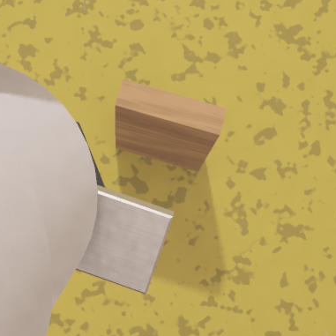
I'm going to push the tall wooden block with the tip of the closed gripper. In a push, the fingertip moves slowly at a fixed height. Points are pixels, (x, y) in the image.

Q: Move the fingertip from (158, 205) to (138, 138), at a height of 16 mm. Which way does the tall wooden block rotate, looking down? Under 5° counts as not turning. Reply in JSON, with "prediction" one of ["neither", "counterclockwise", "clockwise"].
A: {"prediction": "clockwise"}
